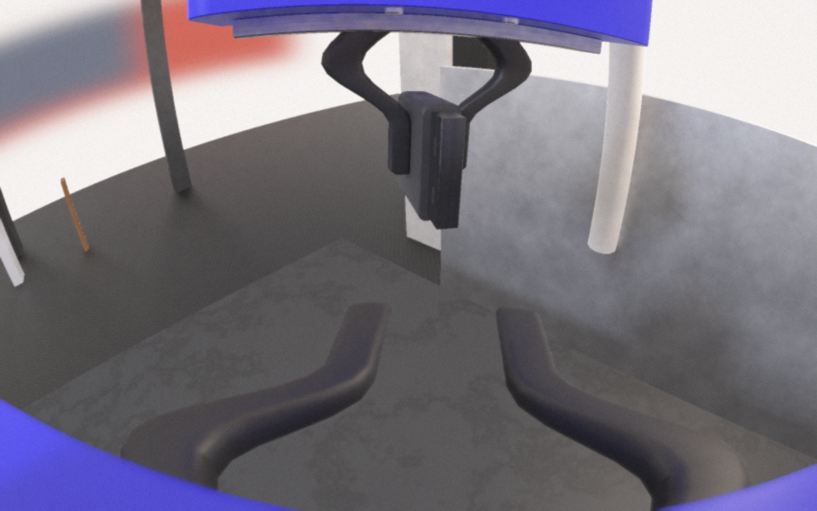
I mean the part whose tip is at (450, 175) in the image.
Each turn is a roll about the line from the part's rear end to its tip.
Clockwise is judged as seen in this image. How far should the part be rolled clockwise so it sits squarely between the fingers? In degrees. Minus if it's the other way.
1
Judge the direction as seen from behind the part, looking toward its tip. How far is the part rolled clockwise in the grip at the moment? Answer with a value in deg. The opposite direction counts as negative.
1
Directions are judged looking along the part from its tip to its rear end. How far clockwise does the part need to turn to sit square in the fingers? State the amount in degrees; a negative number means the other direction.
1
